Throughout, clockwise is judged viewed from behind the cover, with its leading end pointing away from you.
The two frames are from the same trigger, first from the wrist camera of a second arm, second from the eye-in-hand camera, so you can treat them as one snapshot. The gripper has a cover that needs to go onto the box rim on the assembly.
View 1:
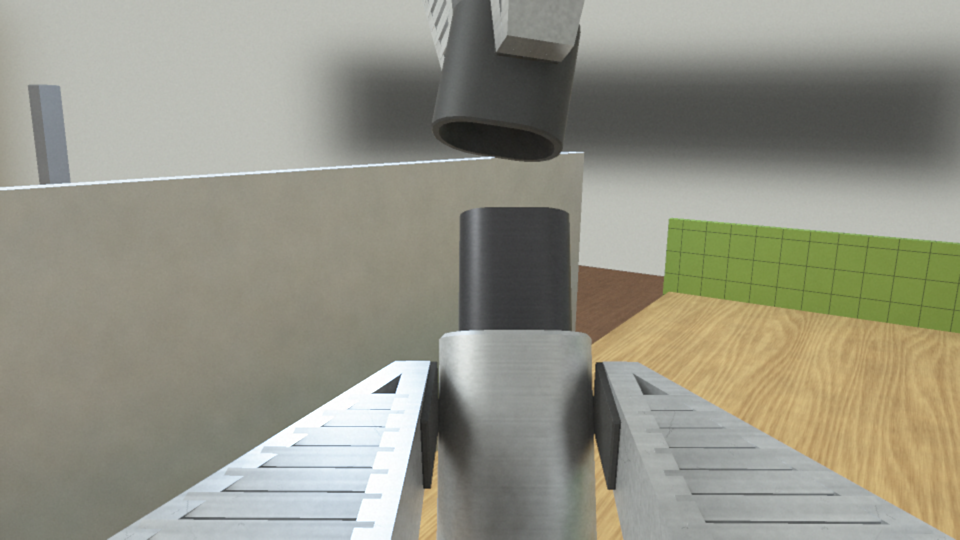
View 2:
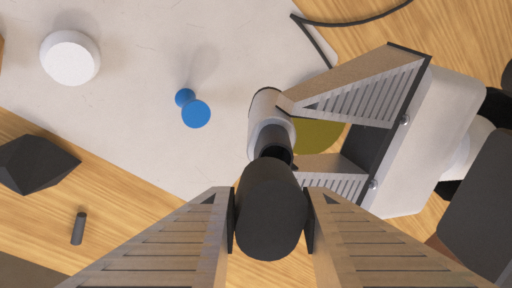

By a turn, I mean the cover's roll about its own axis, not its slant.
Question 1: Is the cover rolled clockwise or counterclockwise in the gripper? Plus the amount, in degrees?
Clockwise, 17 deg
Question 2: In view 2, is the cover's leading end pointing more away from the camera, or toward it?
Away
